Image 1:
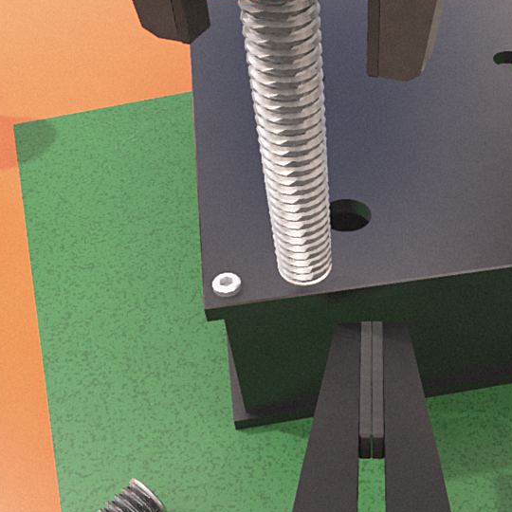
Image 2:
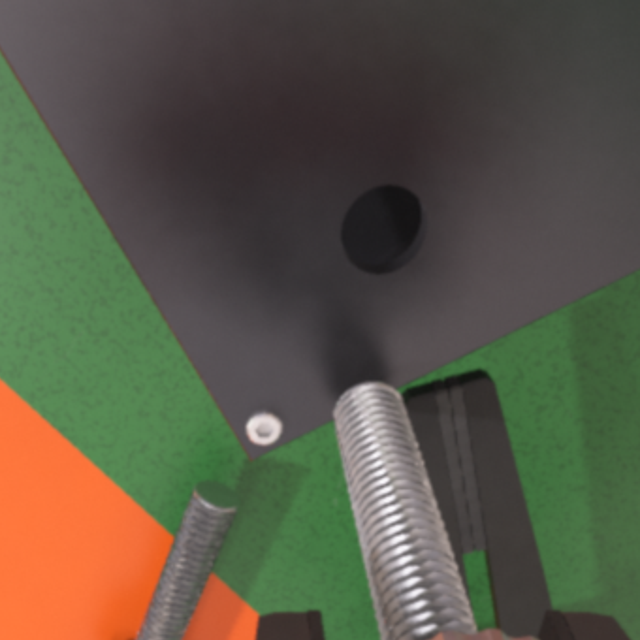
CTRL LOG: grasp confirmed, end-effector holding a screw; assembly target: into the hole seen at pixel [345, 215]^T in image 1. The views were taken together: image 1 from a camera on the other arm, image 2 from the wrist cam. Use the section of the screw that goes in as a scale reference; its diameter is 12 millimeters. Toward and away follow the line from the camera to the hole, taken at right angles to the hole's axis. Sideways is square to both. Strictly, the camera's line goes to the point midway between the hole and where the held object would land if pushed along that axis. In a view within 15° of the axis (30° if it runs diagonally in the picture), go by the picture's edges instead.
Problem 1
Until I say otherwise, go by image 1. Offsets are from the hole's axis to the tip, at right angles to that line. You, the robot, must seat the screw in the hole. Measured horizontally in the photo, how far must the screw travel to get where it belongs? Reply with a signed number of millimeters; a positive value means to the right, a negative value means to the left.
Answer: +10 mm
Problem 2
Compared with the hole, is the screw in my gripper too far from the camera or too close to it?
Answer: It's too close to the camera.
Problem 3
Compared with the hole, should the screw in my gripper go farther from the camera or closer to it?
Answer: It should go farther from the camera.
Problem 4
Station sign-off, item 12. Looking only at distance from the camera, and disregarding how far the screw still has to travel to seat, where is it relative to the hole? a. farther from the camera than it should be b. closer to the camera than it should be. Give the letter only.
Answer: b
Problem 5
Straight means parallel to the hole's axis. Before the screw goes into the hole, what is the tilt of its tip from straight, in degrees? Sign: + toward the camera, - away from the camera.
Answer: -4.7°
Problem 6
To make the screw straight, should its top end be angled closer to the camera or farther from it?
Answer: It should be angled farther from the camera.
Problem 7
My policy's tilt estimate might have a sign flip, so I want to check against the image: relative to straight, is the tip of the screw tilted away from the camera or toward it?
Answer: The tip is tilted away from the camera.
